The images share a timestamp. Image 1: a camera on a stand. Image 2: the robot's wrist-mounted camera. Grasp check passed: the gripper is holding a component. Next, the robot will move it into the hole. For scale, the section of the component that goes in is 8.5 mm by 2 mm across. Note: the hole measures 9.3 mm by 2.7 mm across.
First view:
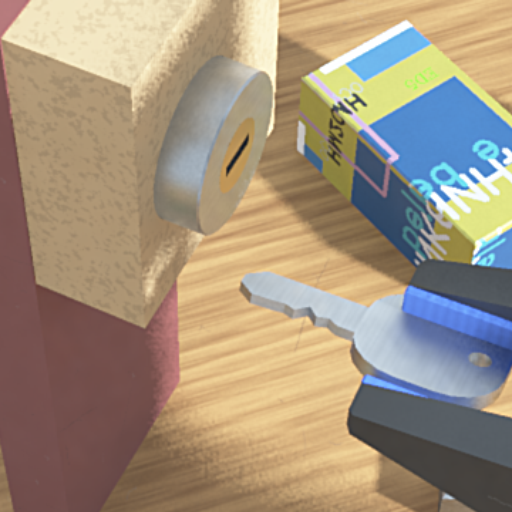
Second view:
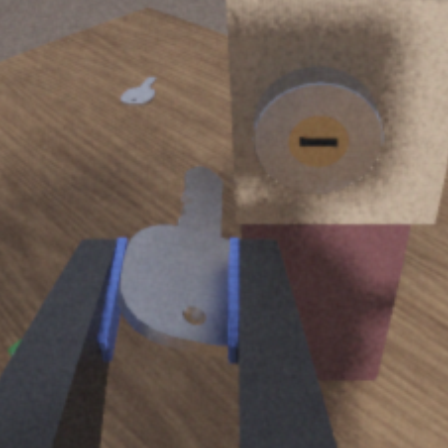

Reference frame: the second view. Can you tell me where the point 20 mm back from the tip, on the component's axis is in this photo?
(198, 231)
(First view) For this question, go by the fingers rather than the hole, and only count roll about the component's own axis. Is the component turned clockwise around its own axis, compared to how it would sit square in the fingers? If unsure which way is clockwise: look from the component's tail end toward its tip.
yes
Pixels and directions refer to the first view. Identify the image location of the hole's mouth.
(237, 155)
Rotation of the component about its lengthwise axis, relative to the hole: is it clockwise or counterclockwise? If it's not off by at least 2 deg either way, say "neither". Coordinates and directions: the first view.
clockwise
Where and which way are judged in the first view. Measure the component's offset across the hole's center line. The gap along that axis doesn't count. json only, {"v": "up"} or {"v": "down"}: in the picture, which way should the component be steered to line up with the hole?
{"v": "up"}
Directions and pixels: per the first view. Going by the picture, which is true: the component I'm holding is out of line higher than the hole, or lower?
lower
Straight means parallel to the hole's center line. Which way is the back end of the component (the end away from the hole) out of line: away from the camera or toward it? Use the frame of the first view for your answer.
Away from the camera
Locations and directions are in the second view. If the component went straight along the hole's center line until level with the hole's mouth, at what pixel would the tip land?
(208, 137)
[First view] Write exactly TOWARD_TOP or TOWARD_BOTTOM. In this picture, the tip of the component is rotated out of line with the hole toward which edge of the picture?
TOWARD_BOTTOM
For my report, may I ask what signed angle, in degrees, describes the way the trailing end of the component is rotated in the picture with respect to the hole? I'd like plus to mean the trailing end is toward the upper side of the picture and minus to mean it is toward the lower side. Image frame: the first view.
+1.8°
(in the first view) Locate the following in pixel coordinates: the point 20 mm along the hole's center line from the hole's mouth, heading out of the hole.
(337, 193)
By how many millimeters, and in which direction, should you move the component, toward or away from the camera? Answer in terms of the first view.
16.7 mm away from the camera
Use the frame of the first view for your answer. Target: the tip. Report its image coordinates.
(242, 281)
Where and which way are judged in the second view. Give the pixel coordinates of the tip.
(203, 170)
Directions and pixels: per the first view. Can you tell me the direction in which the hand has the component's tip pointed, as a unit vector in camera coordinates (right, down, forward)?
[-0.91, -0.35, 0.21]
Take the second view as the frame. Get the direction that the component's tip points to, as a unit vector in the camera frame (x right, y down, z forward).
[0.00, -0.64, 0.77]
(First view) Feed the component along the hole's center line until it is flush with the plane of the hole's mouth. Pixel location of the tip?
(170, 253)
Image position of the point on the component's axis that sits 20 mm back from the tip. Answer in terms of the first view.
(351, 321)
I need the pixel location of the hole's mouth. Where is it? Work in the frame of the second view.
(318, 142)
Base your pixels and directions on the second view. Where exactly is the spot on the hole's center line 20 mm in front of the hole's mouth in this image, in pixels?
(324, 192)
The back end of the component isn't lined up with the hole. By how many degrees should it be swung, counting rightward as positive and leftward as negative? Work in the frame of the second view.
-2.7°
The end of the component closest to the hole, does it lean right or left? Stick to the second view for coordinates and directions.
It leans left.
